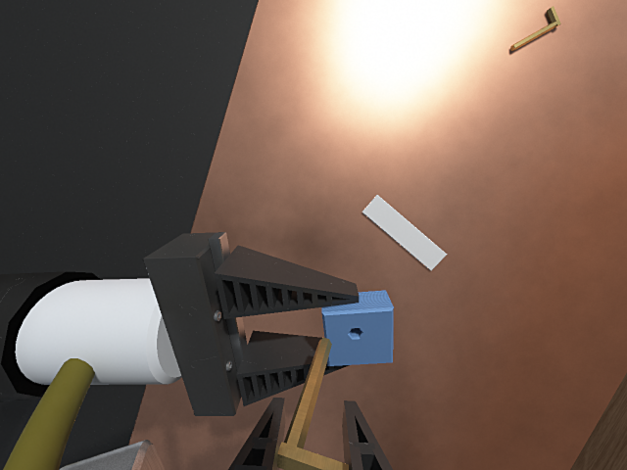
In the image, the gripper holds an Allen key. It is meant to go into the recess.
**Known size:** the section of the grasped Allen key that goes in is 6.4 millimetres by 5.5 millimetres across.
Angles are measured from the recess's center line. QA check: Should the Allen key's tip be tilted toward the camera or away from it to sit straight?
The tip should be tilted 5° toward the camera.

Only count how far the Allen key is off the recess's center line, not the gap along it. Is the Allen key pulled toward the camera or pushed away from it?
pulled

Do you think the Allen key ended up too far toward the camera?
Yes

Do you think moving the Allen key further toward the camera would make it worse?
Yes

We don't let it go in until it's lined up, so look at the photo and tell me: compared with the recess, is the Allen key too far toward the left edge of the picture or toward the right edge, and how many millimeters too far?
Toward the left edge, 15 mm

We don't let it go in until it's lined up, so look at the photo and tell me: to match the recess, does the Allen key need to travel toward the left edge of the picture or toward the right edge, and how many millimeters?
Toward the right edge, 15 mm

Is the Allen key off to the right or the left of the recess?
It's off to the left.

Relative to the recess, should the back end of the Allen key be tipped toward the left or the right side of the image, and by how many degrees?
Toward the right side, 13 degrees

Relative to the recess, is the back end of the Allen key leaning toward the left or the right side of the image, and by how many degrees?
Toward the left side, 13 degrees

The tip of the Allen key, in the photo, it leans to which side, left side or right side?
right
